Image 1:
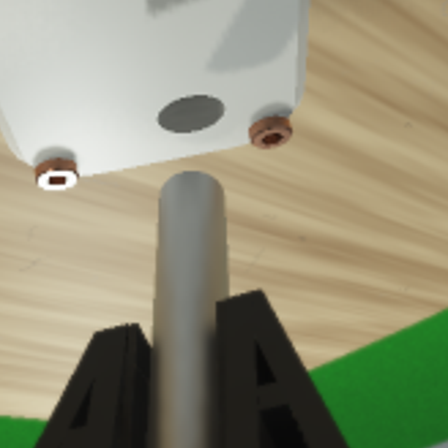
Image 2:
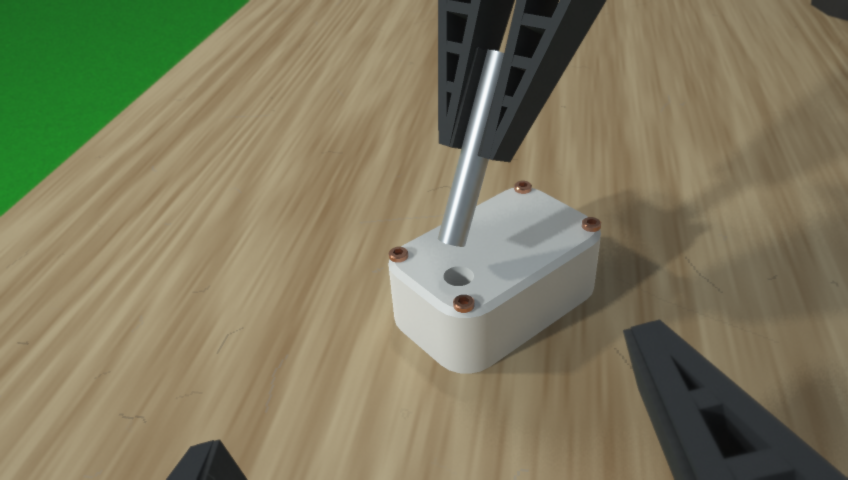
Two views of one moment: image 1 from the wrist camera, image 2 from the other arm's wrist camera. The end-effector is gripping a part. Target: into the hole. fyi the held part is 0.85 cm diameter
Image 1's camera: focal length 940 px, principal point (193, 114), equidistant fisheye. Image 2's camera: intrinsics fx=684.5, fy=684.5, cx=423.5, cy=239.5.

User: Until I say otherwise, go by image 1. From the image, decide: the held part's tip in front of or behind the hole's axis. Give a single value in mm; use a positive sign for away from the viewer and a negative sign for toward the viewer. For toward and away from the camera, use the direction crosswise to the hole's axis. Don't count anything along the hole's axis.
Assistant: 0.5
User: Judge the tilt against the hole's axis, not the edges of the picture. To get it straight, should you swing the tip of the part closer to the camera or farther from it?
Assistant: closer
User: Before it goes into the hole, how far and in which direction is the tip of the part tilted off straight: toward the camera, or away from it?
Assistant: 29.4° away from the camera
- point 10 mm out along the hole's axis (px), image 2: (457, 250)
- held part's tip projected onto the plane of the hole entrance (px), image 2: (452, 273)
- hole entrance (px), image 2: (458, 276)
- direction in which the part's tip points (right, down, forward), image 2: [-0.25, 0.95, 0.21]
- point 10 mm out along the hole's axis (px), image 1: (205, 178)
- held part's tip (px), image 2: (451, 242)
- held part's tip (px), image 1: (192, 198)
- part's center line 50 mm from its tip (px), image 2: (496, 73)
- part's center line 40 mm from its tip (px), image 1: (191, 433)
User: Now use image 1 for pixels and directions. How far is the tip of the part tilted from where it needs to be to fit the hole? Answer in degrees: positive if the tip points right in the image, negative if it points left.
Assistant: +6.5°
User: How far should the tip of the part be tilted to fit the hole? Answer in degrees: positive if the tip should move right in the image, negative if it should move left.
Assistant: -6.5°
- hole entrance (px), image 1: (191, 114)
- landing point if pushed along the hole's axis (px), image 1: (175, 119)
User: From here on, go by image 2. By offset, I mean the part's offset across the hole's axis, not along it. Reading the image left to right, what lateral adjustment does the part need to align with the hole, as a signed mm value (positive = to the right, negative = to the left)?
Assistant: +1.8 mm
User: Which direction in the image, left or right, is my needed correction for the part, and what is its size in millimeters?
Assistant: Right, 1.8 mm
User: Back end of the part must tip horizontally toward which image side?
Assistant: Left
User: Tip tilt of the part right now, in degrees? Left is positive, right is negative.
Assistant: +16.7°
